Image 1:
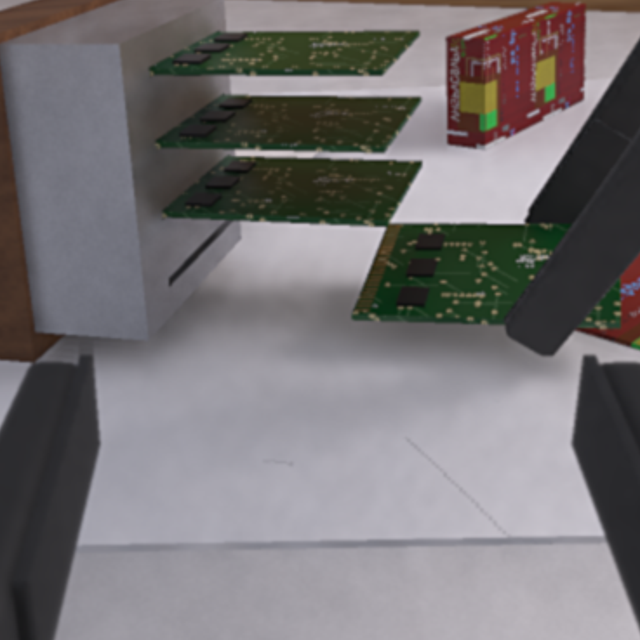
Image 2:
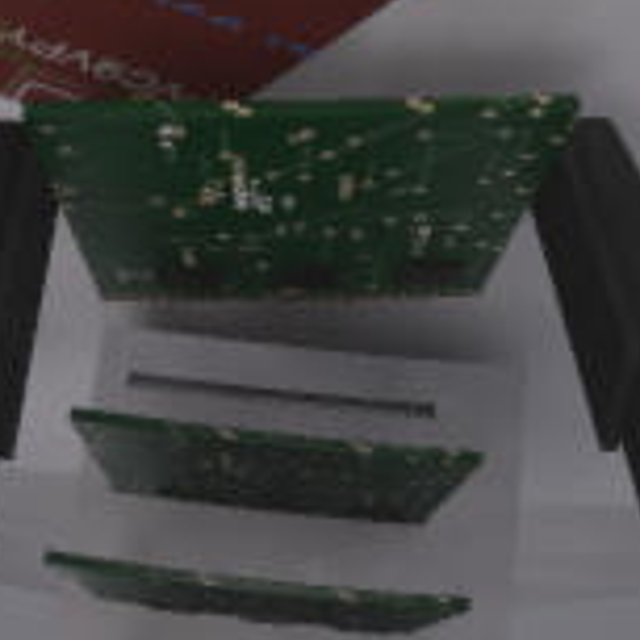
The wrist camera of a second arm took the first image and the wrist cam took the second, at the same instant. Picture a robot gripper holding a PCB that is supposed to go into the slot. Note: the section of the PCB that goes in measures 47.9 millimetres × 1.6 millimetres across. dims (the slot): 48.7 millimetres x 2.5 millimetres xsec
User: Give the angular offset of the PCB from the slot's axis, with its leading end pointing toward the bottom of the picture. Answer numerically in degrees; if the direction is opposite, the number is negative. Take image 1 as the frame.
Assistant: +2.0
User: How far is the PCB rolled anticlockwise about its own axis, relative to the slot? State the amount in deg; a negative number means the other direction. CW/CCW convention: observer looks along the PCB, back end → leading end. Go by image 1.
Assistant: +7.1
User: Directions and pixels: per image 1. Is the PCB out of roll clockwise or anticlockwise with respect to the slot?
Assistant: Anticlockwise
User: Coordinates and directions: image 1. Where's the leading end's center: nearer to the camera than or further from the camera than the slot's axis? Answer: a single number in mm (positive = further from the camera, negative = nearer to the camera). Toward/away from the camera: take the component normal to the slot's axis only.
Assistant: +1.5
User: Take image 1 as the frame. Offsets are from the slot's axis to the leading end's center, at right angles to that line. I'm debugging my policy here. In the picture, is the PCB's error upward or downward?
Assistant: Downward
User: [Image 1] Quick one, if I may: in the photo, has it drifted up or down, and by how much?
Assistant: Down, 3.1 mm
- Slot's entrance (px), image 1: (203, 247)
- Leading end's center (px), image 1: (370, 267)
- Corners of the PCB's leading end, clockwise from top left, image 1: (387, 223), (387, 228), (352, 319), (351, 313)
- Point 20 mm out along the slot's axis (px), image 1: (276, 250)
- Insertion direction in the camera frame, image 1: [-0.96, -0.03, 0.28]
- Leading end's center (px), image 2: (290, 295)
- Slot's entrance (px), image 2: (281, 397)
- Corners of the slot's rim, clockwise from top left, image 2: (129, 371), (435, 404), (434, 419), (127, 386)
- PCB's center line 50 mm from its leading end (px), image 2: (300, 152)
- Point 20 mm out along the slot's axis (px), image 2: (284, 367)
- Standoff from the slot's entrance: 44.6 mm
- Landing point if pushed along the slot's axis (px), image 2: (282, 377)
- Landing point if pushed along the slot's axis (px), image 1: (204, 258)
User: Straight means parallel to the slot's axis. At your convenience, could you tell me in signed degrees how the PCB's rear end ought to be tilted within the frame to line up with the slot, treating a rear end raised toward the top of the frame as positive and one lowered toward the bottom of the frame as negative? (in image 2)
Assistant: +1.9°
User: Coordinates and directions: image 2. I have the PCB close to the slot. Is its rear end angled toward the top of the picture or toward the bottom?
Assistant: Bottom
